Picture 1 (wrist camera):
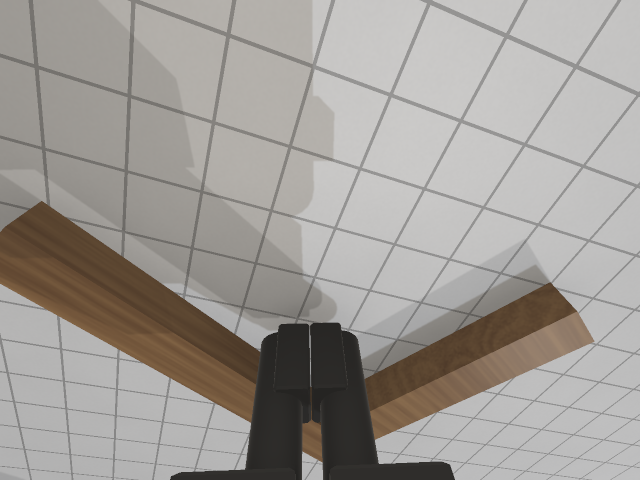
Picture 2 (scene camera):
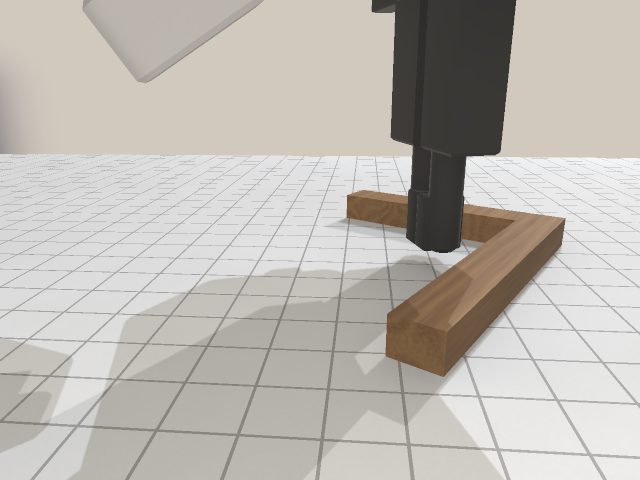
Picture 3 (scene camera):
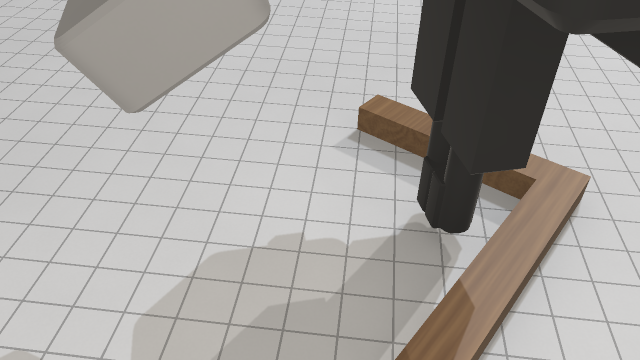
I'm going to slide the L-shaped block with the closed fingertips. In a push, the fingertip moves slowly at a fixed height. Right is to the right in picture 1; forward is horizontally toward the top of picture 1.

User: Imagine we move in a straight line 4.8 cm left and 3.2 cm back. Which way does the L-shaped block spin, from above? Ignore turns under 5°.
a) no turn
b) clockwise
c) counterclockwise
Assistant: c
